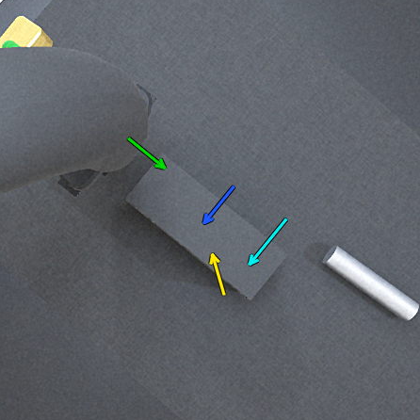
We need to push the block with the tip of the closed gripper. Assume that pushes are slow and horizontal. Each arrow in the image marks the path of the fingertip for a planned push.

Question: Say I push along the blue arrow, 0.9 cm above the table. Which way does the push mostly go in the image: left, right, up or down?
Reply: down

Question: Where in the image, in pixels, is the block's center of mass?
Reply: (202, 226)

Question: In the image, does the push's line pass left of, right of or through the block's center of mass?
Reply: Through it

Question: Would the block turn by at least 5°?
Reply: No.
